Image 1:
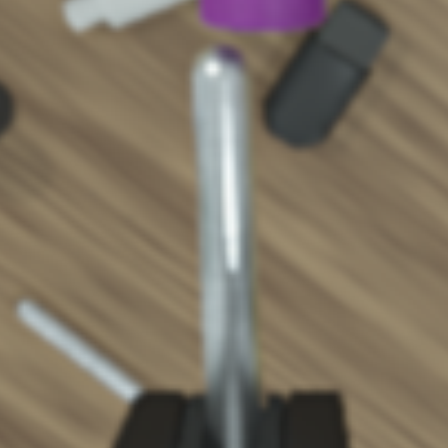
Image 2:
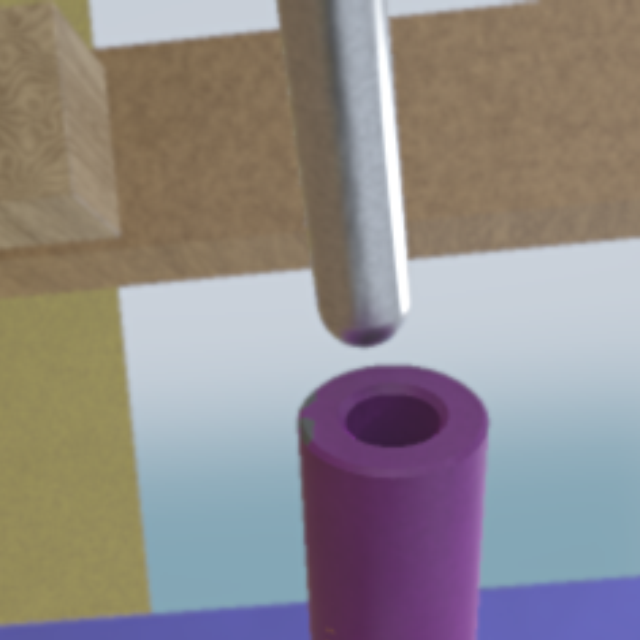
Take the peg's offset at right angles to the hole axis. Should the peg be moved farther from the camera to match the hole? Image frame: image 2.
No
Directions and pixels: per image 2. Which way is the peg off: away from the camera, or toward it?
away
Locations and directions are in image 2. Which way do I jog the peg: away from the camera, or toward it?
toward
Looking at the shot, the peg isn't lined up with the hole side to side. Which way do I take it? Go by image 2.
Right
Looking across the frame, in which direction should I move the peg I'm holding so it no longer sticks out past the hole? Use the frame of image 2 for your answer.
To the right.
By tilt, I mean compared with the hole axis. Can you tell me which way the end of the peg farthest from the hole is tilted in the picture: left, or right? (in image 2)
Left
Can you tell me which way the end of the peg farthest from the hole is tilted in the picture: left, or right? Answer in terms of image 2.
Left
